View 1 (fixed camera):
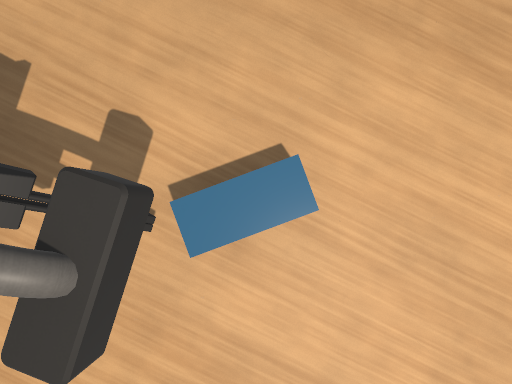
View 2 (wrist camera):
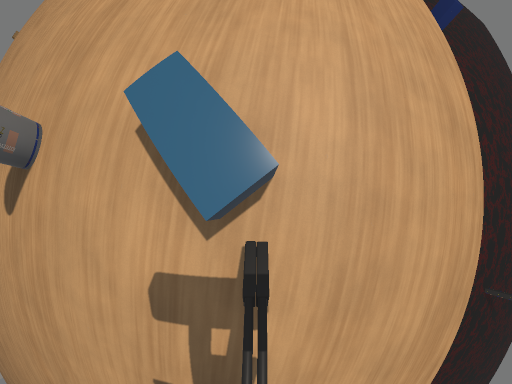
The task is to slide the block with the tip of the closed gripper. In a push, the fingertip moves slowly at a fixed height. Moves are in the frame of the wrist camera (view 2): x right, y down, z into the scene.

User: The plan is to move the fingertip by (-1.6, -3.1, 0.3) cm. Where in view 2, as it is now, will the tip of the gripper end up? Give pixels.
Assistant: (227, 192)

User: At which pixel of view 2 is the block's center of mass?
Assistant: (195, 130)

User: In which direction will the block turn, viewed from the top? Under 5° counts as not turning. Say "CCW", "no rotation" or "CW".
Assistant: no rotation
